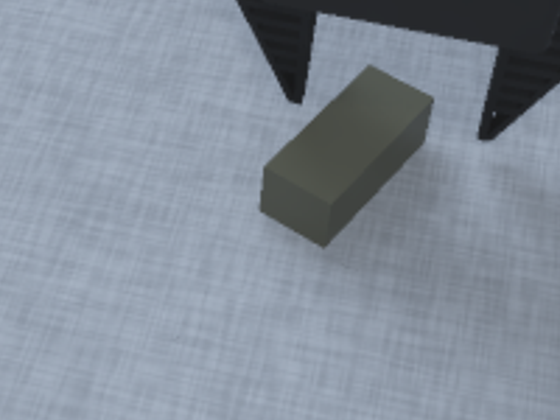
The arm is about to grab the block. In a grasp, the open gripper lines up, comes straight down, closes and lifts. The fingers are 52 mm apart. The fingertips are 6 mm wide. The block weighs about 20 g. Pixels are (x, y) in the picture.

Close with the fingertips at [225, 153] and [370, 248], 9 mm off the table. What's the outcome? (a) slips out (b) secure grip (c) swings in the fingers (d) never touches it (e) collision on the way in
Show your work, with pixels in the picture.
Way in: clear.
The fingers overlap it by 10 mm from their tips.
Width at the pads: 22 mm
Once gripped, the pads press on it head-on.
Weight: about 20 g
Center of mass: [347, 153], 24 mm horizontally from the middle of where it's gripped
The pads can hold that.
Answer: b
